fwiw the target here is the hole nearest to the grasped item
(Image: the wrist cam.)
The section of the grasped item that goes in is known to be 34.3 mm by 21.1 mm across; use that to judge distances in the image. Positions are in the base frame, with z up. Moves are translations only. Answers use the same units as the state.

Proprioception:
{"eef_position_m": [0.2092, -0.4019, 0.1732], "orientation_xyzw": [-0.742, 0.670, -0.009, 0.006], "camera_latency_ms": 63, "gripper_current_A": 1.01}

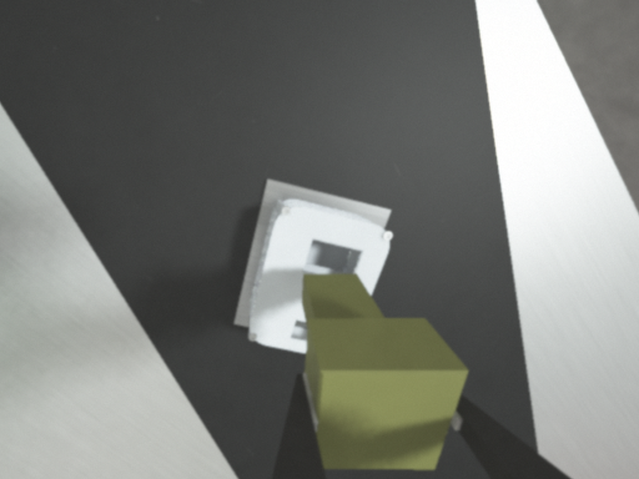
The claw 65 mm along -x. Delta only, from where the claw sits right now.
[-0.0650, 0.0000, 0.0000]
